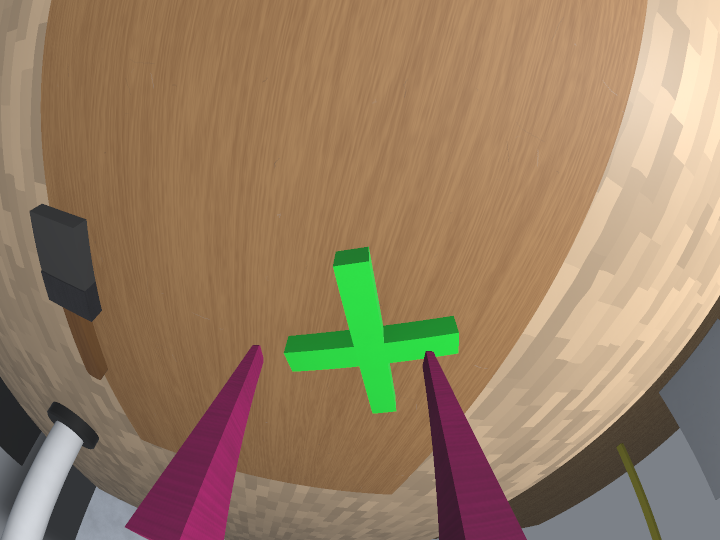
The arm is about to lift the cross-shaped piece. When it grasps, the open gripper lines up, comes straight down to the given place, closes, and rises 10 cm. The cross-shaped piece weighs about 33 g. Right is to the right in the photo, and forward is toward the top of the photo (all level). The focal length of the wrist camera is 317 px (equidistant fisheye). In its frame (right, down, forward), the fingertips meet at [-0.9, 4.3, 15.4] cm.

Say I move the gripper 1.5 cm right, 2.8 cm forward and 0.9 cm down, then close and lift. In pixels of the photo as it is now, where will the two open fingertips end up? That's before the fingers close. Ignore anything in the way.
[285, 299] and [458, 303]

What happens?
It's held firmly, and lifts cleanly.

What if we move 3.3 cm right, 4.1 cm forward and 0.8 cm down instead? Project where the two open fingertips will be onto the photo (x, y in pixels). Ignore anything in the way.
[321, 276] and [500, 280]
